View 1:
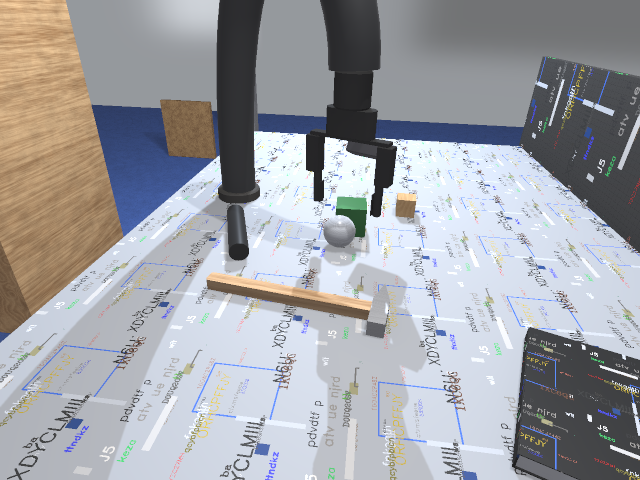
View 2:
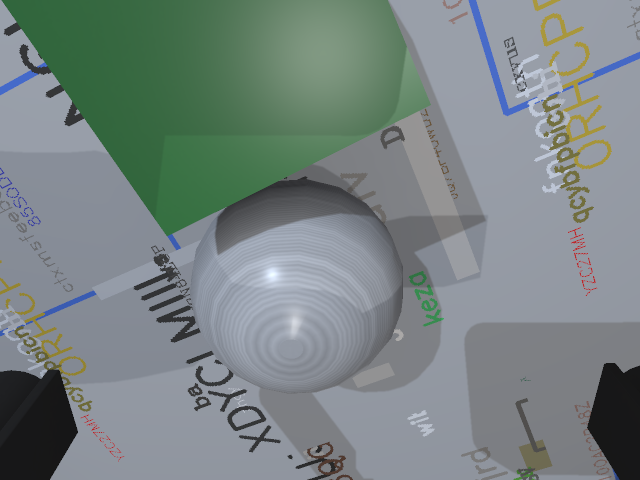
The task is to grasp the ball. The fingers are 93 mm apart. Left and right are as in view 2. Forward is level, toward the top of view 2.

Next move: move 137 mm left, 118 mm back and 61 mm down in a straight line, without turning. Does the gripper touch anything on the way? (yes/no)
yes
